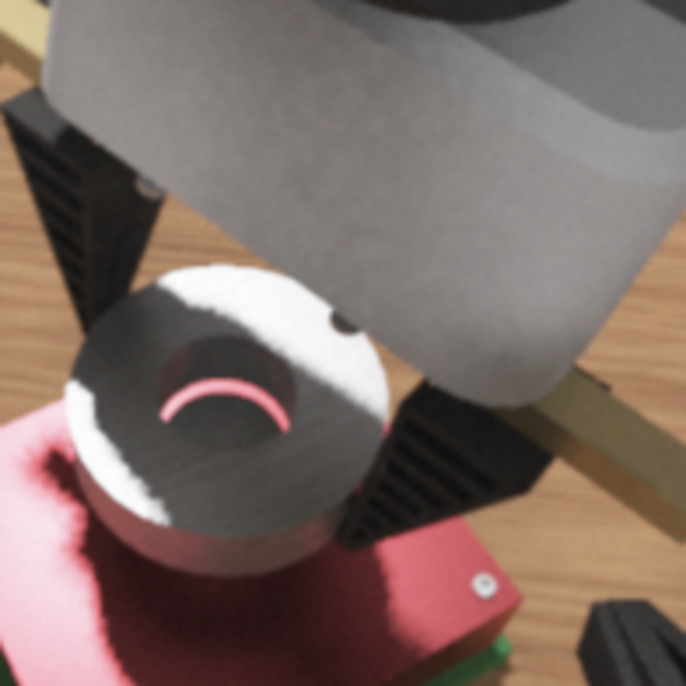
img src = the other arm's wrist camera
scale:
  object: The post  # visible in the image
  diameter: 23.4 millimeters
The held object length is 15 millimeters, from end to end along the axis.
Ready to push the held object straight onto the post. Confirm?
Yes. It's lined up and straight, so push it straight on.
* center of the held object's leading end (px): x=223, y=436
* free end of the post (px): x=223, y=443
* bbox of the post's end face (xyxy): [159, 390, 287, 500]
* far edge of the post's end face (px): x=228, y=390
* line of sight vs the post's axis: 30.6 degrees
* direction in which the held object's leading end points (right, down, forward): [-0.01, 0.58, 0.81]
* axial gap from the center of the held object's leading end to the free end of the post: 0.26 cm
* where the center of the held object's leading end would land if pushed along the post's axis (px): x=222, y=443
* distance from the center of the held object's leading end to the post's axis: 0.01 cm
